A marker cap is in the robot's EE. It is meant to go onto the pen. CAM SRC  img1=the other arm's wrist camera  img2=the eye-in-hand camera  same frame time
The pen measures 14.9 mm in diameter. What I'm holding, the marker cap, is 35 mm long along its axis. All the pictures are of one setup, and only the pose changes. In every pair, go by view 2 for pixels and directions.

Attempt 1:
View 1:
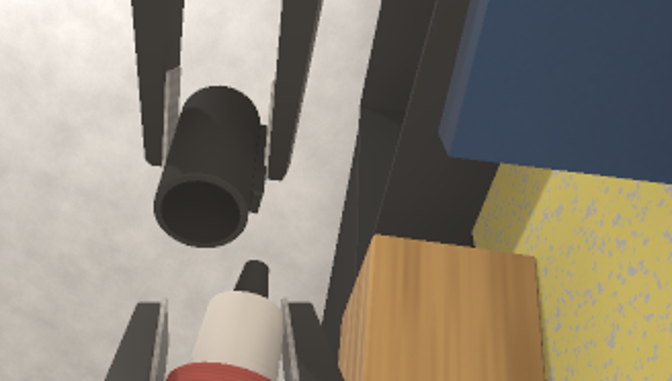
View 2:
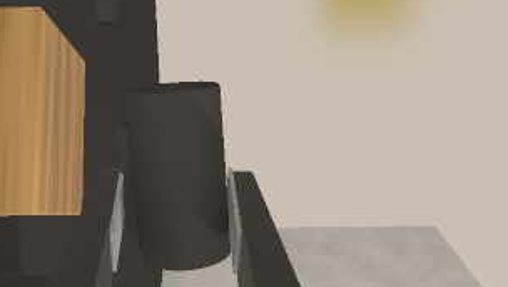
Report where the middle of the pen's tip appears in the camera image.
[106, 24]

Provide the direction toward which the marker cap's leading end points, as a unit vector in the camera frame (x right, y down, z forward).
[-0.08, -0.99, -0.15]

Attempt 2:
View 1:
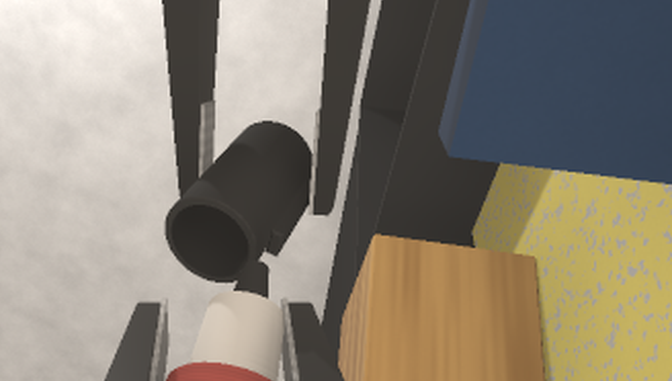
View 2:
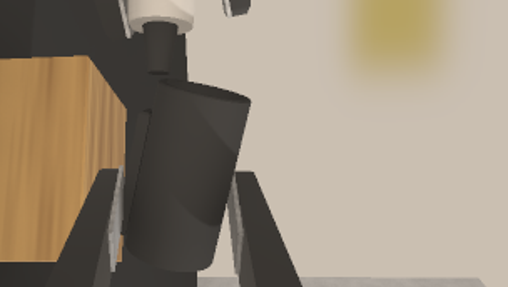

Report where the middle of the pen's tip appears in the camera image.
[158, 73]

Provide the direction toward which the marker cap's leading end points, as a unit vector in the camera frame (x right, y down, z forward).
[0.21, -0.96, -0.18]

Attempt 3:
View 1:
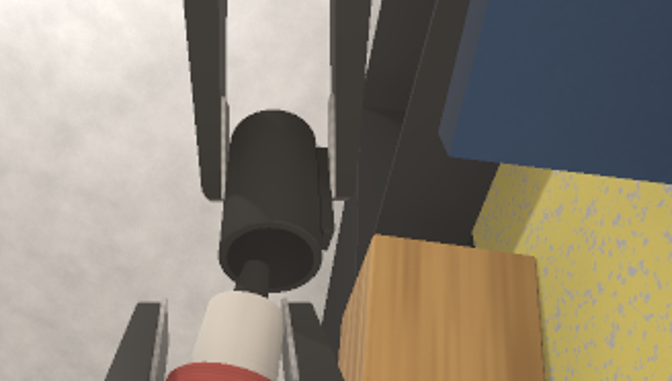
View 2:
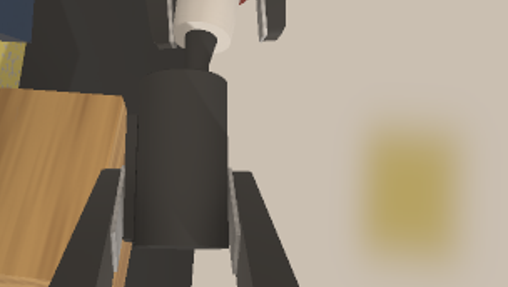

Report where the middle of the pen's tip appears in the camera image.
[194, 76]

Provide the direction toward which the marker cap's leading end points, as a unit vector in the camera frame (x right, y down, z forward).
[0.02, -0.96, 0.27]

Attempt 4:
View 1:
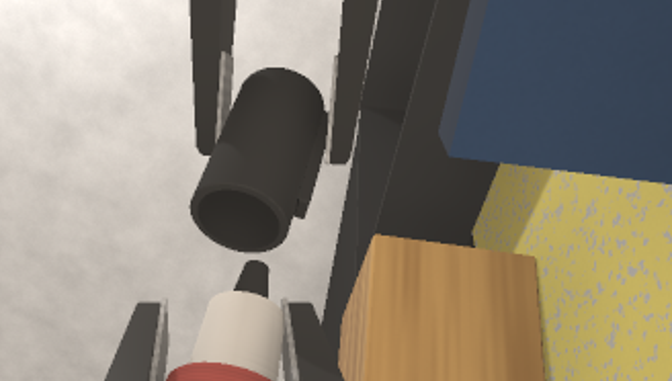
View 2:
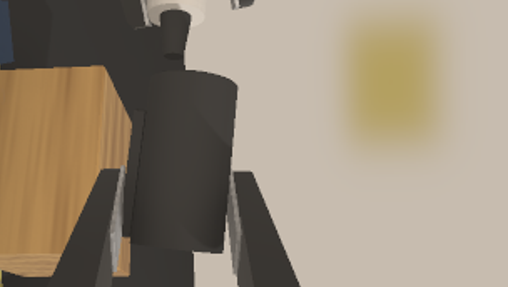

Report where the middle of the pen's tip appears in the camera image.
[173, 56]

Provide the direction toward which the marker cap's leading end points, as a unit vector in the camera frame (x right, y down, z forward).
[0.11, -0.97, 0.21]
